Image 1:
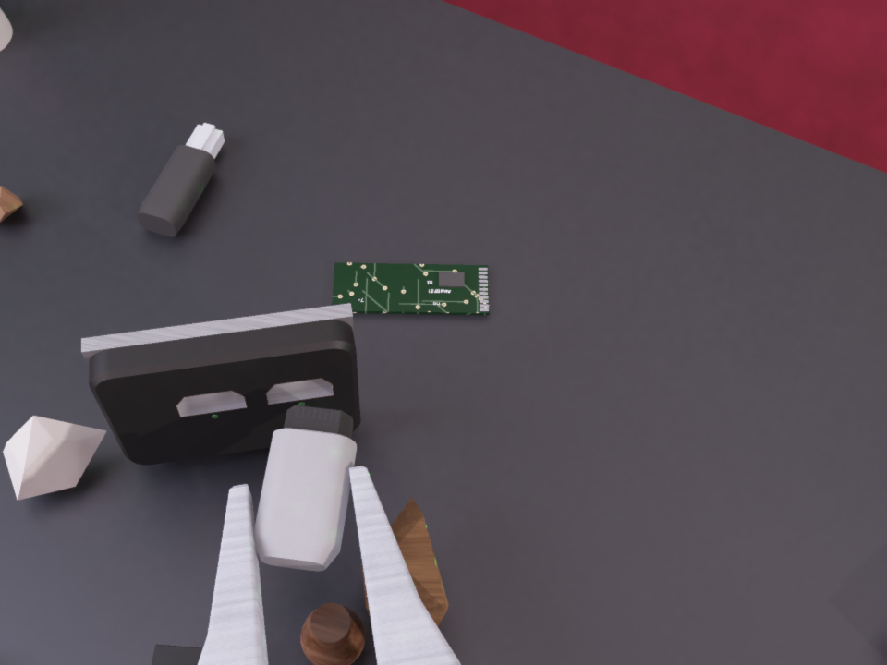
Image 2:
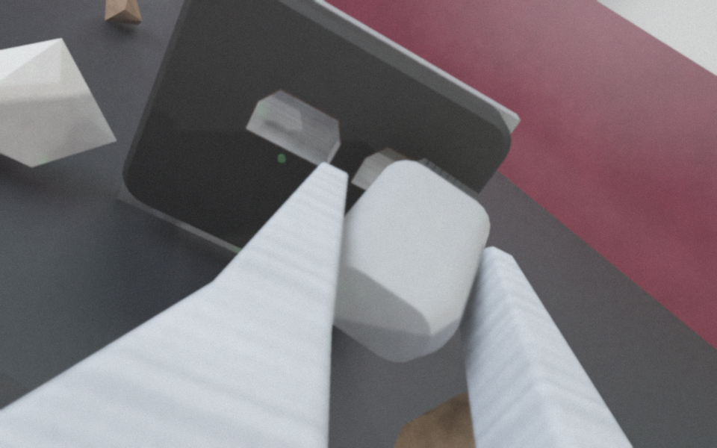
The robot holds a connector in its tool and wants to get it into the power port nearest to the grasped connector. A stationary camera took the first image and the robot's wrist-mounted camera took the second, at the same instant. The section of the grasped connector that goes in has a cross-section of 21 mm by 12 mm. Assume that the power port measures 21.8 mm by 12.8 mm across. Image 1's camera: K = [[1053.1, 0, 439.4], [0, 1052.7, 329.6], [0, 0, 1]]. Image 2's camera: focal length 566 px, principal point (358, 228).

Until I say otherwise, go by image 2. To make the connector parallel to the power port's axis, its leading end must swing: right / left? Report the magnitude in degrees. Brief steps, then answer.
Leading end at (438, 195)
30 mm back along its center line: (402, 258)
If it were straight, that would be at (452, 270)
The difference has a component of 47.9 px left
At about 5.43 px/mm, that's 47.9 / 5.43 = 8.8 mm
Its back end leans asin(8.8 / 30) = 17° that way, so its leading end points right
=> 17 degrees left
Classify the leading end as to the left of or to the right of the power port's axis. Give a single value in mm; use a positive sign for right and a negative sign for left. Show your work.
Leading end at (438, 195), power port at (401, 182)
Gap along the axis ≈ 13.3 mm
Pushed straight in, it lands at (433, 171)
Its miss has a component of 34.1 px right
Scale that way ≈ 3.99 px/mm
Offset = 34.1 / 3.99 = 8.5 mm
=> +8.5
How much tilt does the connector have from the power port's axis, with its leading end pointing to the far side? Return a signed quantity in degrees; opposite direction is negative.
+6
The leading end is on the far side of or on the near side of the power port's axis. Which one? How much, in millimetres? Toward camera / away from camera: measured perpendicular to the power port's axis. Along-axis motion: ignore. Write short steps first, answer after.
Image 2: leading end at (438, 195), power port at (401, 182)
Image 1: leading end at (320, 414), power port at (299, 390)
Let g be the gap along the axis, d the offset away from image 2's camera, and s the offset to the right in image 2
s ≈ 8.5 mm
In image 2 it looks 3.8 mm out along the axis: 0.44 g + 0.9 d - 0.06 s = 3.8
In image 1 it looks 8.3 mm out along the axis: 0.87 g + 0.37 d - 0.31 s = 8.3
Solving: g = 13.3 mm, d = -1.7 mm
=> 1.7 mm to the near side
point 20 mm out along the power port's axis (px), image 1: (306, 444)
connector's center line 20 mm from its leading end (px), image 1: (309, 473)
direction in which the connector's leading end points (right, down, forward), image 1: [0.12, -0.89, 0.43]
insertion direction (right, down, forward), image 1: [-0.18, -0.84, 0.51]
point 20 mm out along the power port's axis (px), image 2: (403, 221)
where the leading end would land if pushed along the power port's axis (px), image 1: (315, 378)
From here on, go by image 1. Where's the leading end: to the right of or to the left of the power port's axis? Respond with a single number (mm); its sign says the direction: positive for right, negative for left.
+5.6
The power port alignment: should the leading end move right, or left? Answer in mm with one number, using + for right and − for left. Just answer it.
-5.6
